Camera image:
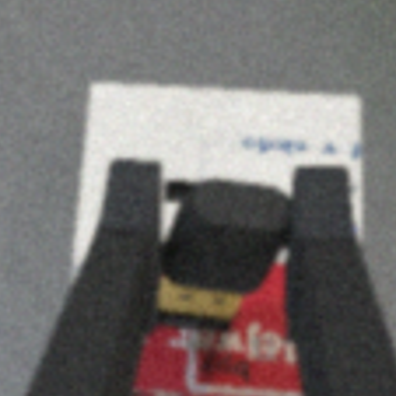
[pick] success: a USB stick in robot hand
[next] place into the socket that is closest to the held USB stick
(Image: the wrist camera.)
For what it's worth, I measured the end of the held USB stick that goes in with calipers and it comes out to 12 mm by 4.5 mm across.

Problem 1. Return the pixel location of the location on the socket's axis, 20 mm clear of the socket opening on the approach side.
(200, 266)
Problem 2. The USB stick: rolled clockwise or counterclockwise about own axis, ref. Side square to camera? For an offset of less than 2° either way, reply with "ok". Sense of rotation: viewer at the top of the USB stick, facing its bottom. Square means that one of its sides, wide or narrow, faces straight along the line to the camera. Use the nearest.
Counterclockwise
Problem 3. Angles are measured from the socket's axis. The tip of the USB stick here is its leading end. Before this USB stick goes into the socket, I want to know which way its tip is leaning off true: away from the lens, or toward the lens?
Toward the lens
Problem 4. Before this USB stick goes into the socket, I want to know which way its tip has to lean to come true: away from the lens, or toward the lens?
Away from the lens
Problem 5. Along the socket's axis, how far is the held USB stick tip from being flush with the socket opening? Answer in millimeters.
6.7 mm
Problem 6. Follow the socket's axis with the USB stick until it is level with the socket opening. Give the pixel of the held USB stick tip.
(193, 316)
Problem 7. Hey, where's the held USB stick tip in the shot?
(195, 301)
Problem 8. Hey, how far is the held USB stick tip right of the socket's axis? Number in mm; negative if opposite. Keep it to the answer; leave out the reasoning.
0.0
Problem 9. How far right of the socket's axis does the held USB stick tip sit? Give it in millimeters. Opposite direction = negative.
0.0
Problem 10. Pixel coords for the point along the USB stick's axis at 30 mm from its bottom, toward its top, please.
(238, 211)
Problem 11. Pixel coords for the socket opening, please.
(193, 316)
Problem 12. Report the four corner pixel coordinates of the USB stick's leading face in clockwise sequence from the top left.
(159, 283), (232, 293), (232, 318), (158, 308)
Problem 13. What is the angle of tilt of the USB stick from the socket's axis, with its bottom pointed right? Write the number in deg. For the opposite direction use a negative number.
-8
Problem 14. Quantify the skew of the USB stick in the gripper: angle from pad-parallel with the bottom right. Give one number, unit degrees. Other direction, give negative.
-11
